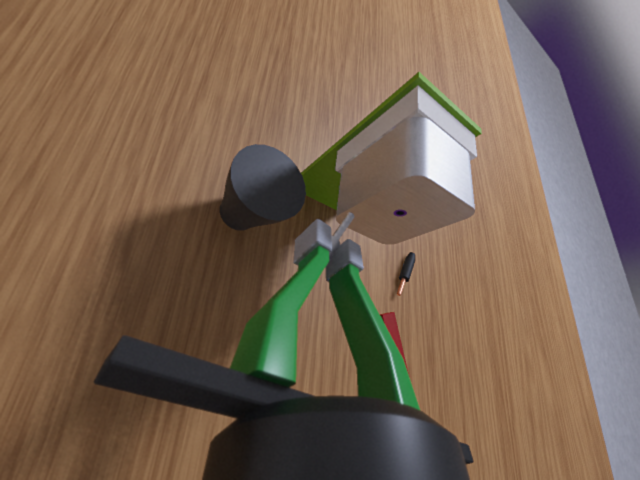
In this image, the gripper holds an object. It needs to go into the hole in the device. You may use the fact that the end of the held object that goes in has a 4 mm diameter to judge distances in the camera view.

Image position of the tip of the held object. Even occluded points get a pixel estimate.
(351, 214)
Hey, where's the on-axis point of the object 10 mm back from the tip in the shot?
(342, 228)
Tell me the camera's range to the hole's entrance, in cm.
16.5 cm
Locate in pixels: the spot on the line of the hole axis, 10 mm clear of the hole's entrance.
(399, 230)
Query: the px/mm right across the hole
2.0
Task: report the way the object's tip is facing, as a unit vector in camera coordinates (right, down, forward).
[0.52, -0.74, 0.42]
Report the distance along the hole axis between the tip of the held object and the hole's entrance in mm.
4.6 mm
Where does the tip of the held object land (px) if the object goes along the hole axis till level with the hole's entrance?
(352, 206)
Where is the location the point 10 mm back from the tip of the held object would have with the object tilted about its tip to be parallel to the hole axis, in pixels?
(349, 231)
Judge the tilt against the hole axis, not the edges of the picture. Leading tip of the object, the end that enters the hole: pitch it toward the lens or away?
Toward the lens
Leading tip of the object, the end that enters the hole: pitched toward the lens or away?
Away
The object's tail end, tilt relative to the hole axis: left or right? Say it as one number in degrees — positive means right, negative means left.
-23
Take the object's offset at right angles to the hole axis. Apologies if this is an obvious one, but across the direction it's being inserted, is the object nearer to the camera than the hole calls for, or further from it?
nearer
